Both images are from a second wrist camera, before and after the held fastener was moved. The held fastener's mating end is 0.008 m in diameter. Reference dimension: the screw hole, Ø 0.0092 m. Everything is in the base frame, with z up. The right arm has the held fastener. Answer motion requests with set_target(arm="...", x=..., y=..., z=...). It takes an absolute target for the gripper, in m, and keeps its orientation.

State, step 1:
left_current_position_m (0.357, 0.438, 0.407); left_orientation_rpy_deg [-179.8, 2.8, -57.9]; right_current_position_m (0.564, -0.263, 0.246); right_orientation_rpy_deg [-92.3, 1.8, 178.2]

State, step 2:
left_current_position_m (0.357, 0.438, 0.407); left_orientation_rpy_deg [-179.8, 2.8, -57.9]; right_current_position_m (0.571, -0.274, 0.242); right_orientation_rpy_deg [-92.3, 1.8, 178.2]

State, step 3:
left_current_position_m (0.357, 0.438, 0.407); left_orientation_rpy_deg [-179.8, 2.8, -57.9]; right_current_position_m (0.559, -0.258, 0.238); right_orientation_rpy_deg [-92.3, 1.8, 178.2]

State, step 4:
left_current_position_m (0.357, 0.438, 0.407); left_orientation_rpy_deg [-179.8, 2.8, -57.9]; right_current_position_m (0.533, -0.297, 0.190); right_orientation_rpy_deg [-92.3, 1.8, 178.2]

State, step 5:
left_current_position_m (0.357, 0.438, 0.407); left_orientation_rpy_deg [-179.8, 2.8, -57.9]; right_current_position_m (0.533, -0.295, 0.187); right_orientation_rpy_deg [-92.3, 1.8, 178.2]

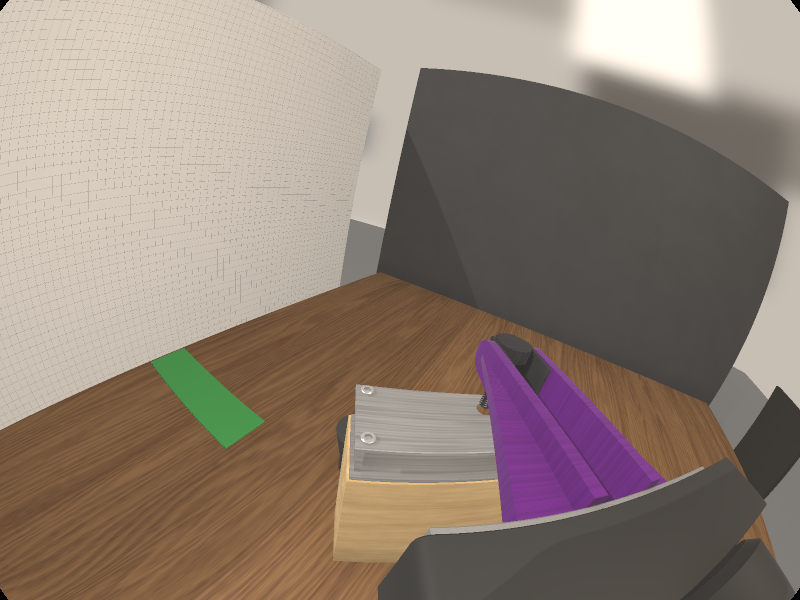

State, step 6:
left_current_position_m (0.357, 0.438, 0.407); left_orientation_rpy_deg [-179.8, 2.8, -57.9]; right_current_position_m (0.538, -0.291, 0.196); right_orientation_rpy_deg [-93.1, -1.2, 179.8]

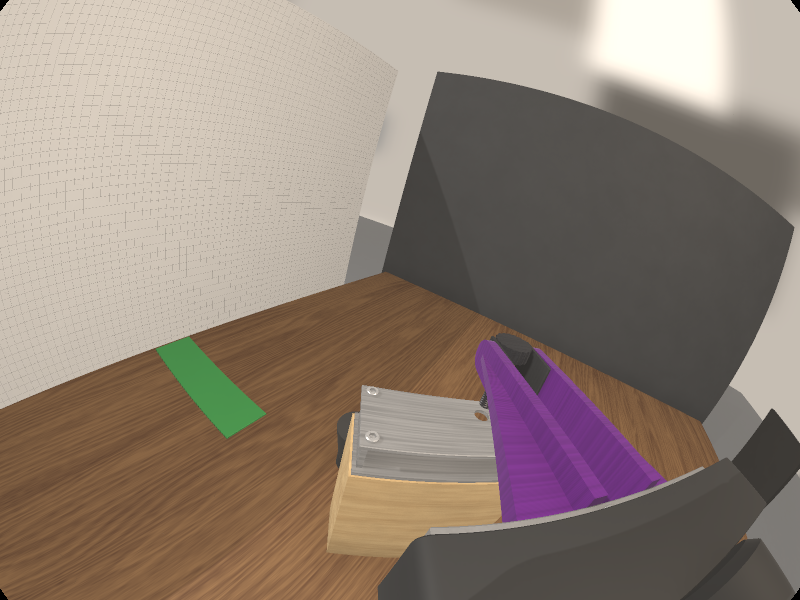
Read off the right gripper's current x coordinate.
0.538 m
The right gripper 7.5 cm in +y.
set_target(arm="right", x=0.538, y=-0.216, z=0.196)
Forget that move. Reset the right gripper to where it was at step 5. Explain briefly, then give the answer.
Now at (0.538, -0.291, 0.196)
Move by (-0.005, -0.004, -0.009)
x: 0.538 - 0.005 = 0.533
y: -0.291 - 0.004 = -0.295
z: 0.196 - 0.009 = 0.187
Answer: set_target(arm="right", x=0.533, y=-0.295, z=0.187)
